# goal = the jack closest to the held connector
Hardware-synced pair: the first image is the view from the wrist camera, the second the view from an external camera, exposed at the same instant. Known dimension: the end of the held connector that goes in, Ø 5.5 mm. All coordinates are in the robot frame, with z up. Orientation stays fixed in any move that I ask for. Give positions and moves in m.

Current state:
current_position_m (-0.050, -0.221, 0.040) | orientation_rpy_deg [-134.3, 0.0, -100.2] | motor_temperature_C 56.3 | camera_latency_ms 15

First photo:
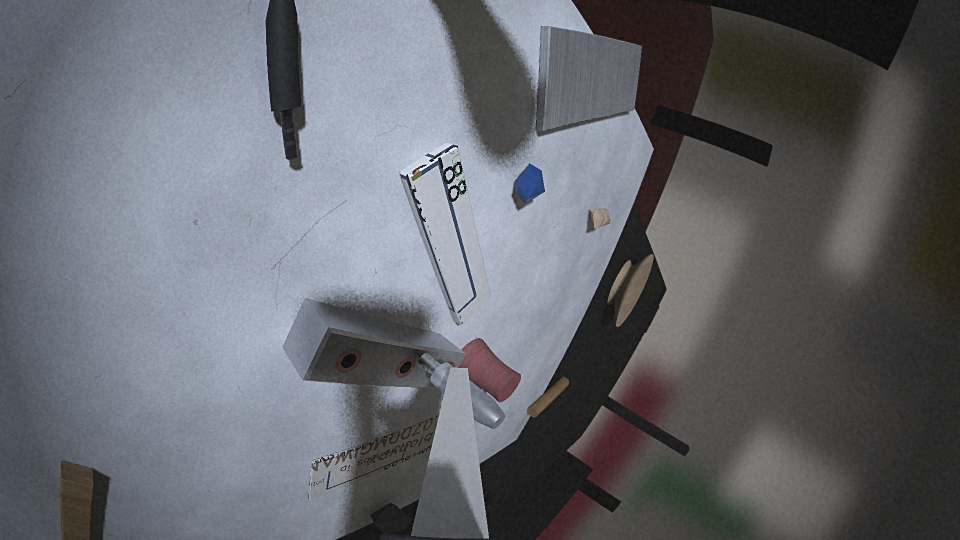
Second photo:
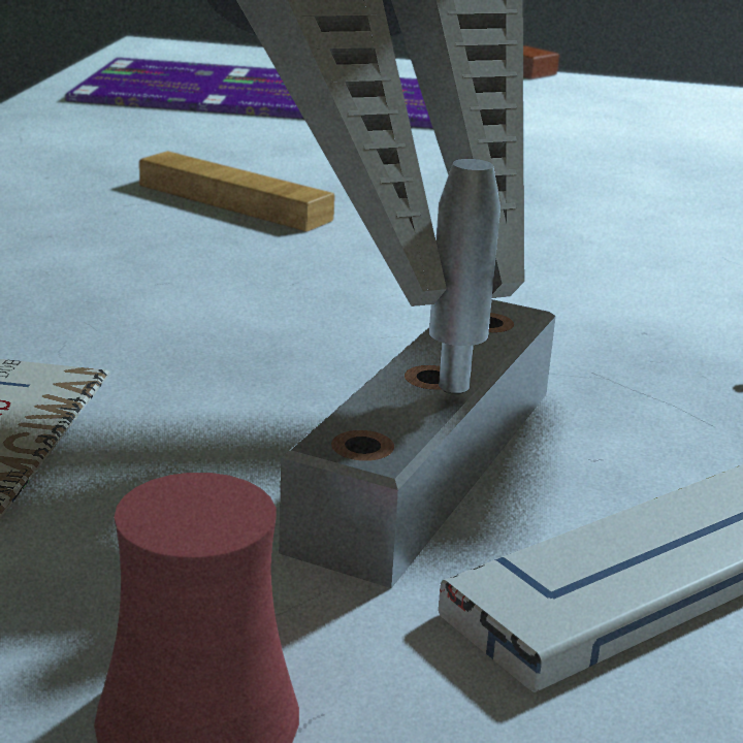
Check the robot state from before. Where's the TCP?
(-0.050, -0.221, 0.040)
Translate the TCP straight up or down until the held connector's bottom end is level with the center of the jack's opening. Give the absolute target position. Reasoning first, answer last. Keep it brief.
Now at (-0.050, -0.221, 0.040)
Move by (0.000, 0.000, -0.001)
x: -0.050 + 0.000 = -0.050
y: -0.221 + 0.000 = -0.221
z: 0.040 - 0.001 = 0.039
=> (-0.050, -0.221, 0.039)
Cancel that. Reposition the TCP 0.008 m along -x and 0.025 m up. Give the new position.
(-0.058, -0.221, 0.065)
